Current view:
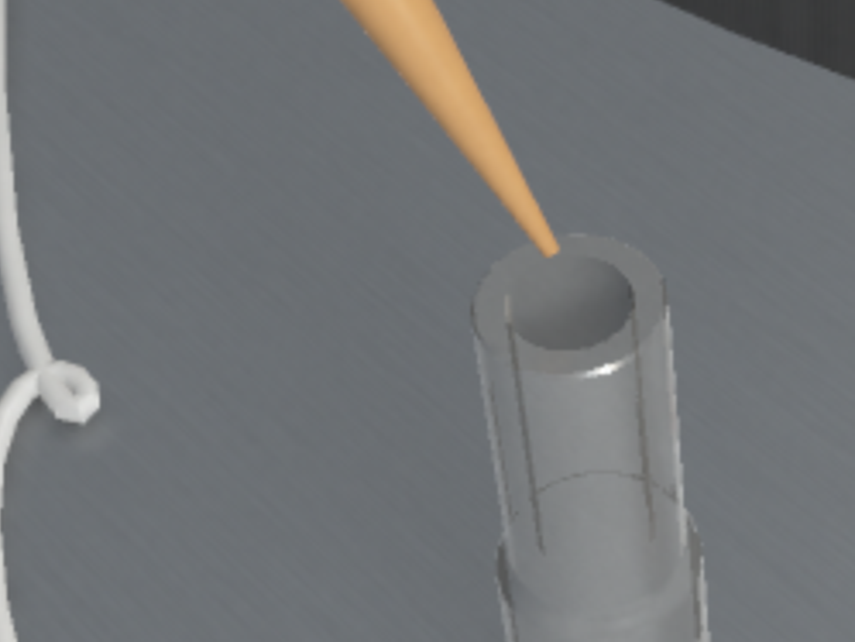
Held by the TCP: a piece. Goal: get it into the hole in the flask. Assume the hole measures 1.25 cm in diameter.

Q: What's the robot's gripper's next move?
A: Tilt the piece's rear end 23 degrees to the right and 19 degrees toward the viewer, pivoting on its tip. Then push it straight in.
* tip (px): [551, 251]
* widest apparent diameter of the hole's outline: 130 px
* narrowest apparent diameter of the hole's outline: 95 px
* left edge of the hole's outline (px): [504, 310]
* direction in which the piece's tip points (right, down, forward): [0.46, 0.78, 0.43]
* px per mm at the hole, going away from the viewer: 7.6
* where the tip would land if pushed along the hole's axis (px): [557, 300]
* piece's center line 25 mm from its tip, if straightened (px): [527, 55]
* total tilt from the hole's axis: 30 degrees
